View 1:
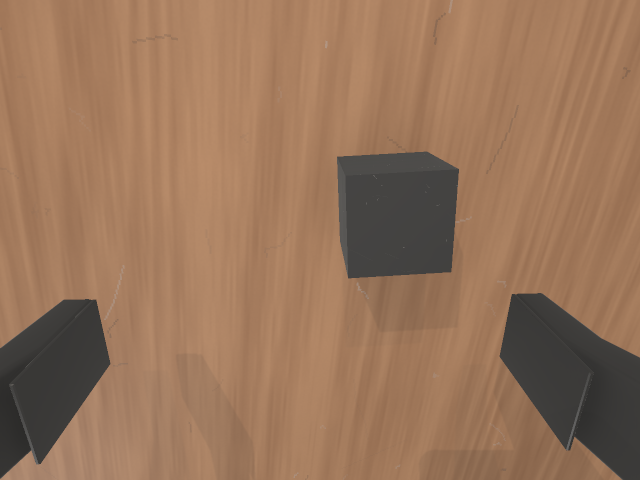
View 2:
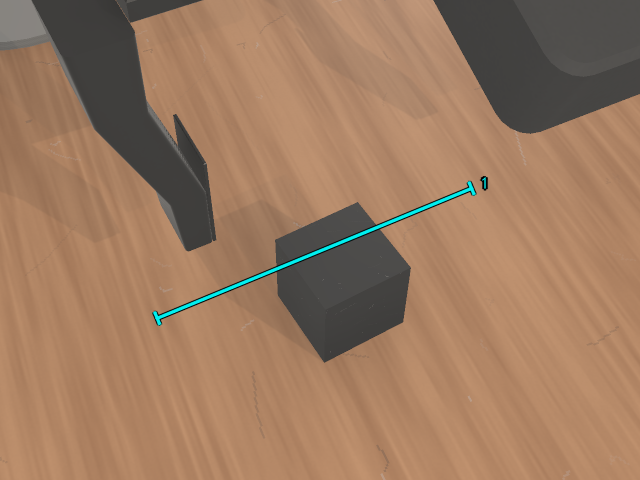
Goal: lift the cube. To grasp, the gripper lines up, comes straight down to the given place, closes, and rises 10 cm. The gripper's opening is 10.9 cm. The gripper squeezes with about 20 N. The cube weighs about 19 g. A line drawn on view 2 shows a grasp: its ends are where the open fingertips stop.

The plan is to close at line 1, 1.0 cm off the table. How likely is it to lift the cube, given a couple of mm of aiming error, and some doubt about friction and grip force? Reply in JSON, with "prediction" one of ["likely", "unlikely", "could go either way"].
{"prediction": "likely"}
